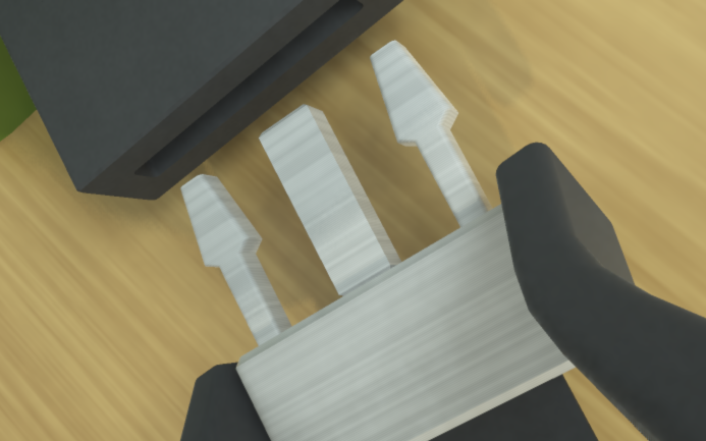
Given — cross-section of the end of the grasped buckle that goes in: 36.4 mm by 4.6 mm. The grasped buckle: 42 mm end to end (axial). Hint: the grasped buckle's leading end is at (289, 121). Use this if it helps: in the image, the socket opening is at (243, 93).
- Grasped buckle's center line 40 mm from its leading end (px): (442, 416)
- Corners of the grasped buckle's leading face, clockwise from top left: (178, 188), (394, 39), (407, 48), (198, 191)
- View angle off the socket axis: 63°
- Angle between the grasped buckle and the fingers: 50°
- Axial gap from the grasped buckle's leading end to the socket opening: 7 mm
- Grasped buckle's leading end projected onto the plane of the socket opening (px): (263, 74)
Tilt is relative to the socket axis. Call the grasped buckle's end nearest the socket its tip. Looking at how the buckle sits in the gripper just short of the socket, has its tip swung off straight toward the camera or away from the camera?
Its tip has swung 3° toward the camera.
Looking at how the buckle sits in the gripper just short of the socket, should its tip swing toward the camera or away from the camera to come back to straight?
Its tip should swing 3° away from the camera.
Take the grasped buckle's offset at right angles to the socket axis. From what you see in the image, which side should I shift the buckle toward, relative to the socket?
The left
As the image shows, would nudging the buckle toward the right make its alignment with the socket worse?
Yes
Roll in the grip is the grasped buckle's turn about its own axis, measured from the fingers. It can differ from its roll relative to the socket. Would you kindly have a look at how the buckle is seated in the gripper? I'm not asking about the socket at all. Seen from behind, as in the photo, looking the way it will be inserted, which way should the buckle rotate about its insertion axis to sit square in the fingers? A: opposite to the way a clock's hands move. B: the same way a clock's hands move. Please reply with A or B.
A
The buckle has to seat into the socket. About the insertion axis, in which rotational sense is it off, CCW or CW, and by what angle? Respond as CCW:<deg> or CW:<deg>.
CW:3
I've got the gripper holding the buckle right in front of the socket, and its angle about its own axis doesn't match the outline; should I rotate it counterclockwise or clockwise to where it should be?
Rotate it 3° counterclockwise.
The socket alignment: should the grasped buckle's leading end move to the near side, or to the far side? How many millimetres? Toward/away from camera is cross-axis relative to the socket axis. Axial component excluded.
Far side, 2 mm
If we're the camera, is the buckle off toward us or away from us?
toward us
